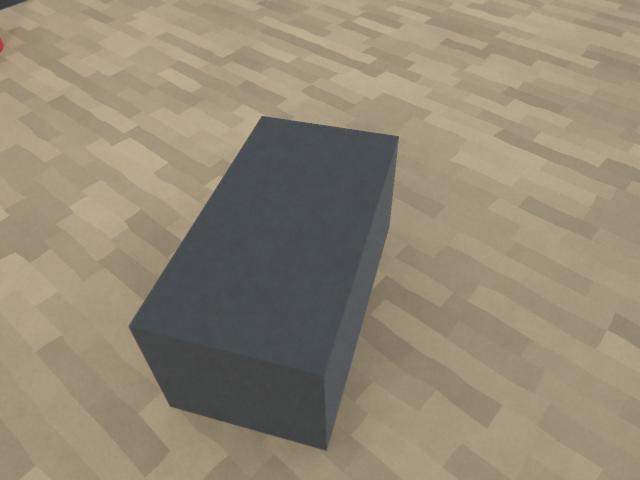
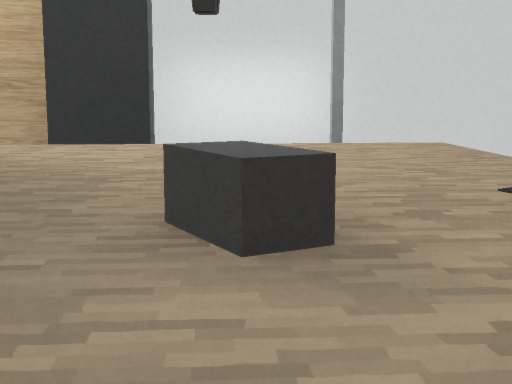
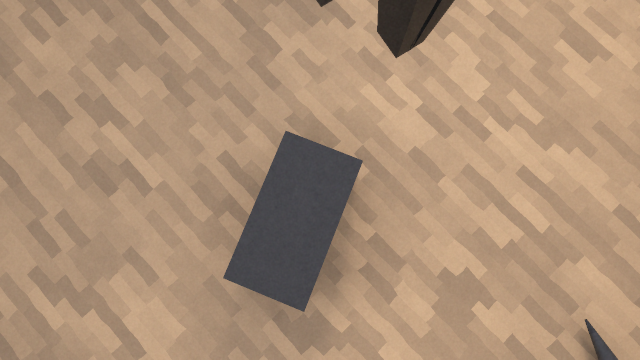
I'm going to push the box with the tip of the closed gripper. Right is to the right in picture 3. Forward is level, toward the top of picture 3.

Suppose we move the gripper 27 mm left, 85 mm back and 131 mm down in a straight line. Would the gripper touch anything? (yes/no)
yes
